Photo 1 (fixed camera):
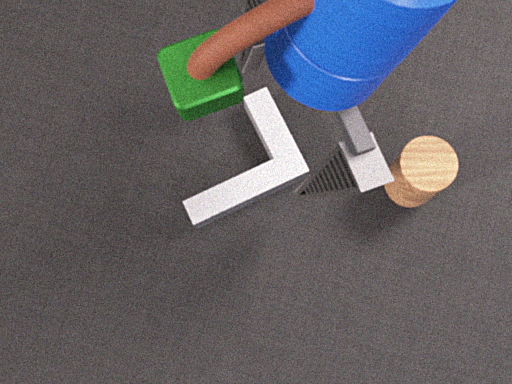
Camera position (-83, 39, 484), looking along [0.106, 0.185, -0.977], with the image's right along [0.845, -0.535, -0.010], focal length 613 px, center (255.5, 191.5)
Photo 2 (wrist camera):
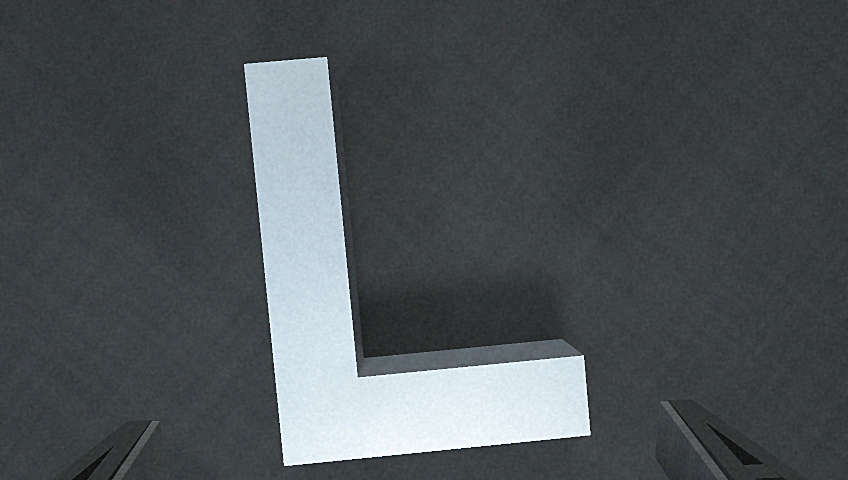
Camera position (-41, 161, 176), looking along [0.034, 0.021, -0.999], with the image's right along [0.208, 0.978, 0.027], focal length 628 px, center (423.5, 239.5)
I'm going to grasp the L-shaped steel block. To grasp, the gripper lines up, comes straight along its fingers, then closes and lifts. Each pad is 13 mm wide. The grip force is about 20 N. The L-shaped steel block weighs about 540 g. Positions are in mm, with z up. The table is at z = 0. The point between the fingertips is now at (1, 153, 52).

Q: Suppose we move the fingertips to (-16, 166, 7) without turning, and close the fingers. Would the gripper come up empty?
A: No.
